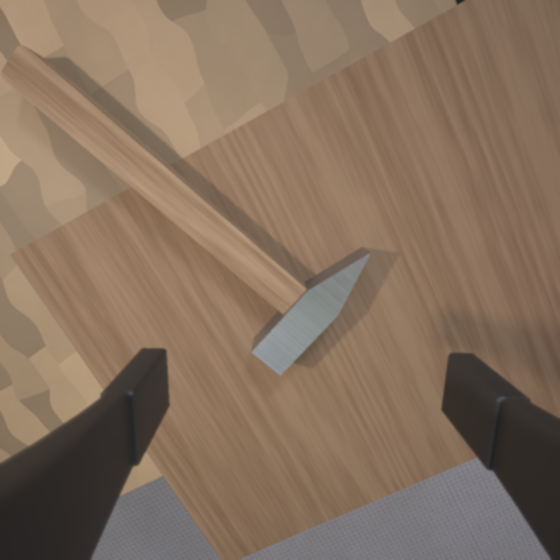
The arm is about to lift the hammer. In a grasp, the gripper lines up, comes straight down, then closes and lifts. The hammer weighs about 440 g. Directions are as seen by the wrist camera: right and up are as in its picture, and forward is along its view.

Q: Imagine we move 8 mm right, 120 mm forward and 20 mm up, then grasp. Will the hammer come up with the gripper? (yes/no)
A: yes

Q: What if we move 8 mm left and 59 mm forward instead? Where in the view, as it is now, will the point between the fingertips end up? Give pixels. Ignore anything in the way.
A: (280, 346)

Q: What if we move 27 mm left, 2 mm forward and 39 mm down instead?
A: (219, 501)
